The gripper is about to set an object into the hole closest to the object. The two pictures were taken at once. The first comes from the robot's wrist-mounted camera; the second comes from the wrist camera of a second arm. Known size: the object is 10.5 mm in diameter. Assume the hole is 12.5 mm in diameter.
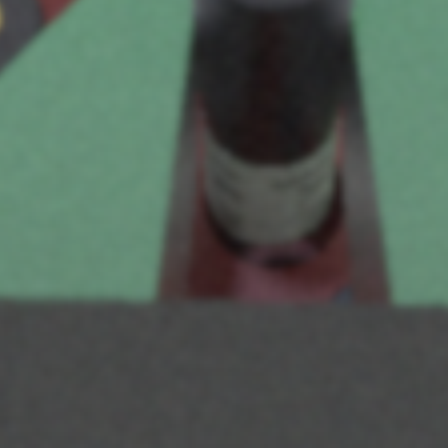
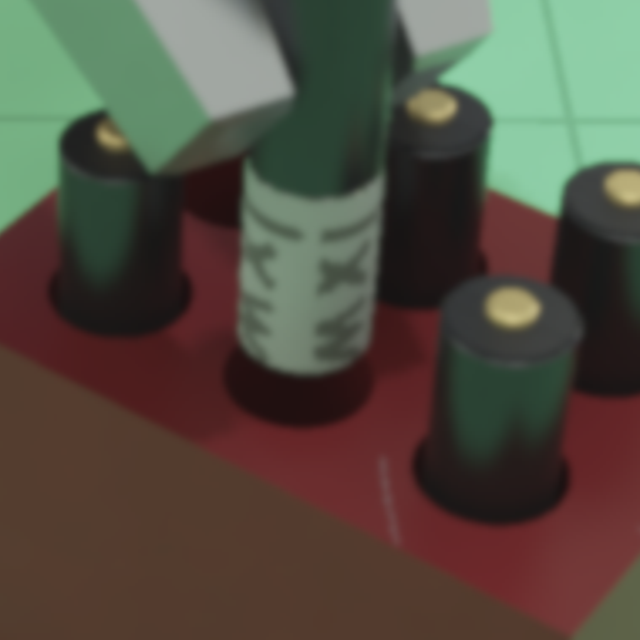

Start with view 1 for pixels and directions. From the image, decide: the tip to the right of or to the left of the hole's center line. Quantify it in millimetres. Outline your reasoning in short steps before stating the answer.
Tip at [268, 183], hole at [274, 196]
Gap along the axis ≈ 4.3 mm
Pushed straight in, it lands at [268, 200]
Its miss has a component of 5.7 px left
Scale that way ≈ 11.58 px/mm
Offset = 5.7 / 11.58 = 0.5 mm
Answer: Left, 0.5 mm
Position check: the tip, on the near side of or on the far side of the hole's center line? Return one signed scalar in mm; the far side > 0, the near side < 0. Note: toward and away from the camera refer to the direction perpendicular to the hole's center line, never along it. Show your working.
View 1: tip at [268, 183], hole at [274, 196]
View 2: tip at [303, 332], hole at [298, 376]
Let g be the gap along the axis, d the offset away from view 1's camera, and s the offset to the right in view 1
s ≈ -0.5 mm
In view 1 it looks 1.0 mm out along the axis: 0.33 g + 0.95 d + 0.01 s = 1.0
In view 2 it looks 3.6 mm out along the axis: 0.75 g - 0.57 d - 0.35 s = 3.6
Solving: g = 4.2 mm, d = -0.4 mm
Answer: -0.4
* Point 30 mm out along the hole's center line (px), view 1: [279, 51]
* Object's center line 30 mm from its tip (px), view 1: [272, 28]
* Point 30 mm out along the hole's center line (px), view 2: [317, 77]
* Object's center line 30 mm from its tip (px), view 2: [324, 25]
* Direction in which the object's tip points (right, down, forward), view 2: [0.01, 0.77, 0.64]
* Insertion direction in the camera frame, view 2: [0.01, 0.77, 0.64]
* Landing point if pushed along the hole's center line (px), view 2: [301, 372]
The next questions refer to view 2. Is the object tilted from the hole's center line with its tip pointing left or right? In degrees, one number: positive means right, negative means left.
0
